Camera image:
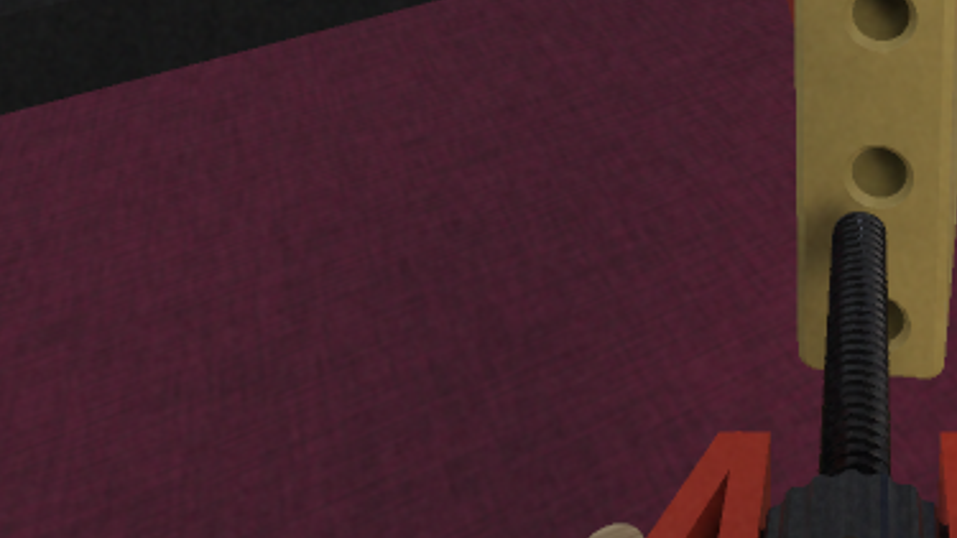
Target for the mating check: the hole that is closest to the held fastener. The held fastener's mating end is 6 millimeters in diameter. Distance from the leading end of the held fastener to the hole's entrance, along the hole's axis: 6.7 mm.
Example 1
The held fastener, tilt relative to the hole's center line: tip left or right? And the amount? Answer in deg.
left, 7.5°
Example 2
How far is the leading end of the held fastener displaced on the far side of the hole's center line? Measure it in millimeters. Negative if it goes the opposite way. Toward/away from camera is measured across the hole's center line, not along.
+3.0
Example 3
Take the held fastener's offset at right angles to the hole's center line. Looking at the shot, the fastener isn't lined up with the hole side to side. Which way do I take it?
Right
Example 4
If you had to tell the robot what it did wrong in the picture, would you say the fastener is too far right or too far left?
I'd say it's too far left.
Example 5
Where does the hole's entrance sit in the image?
(878,177)
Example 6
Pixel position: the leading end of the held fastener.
(859,232)
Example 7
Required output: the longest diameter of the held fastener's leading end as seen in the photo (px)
53 px
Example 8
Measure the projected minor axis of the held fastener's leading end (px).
45 px
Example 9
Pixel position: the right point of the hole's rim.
(905,183)
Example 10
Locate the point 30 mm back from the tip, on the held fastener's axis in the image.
(855,464)
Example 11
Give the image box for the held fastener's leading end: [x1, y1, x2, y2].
[832, 210, 885, 255]
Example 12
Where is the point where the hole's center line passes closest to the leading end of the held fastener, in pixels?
(870,210)
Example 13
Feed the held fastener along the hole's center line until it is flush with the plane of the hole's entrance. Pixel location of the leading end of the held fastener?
(867,198)
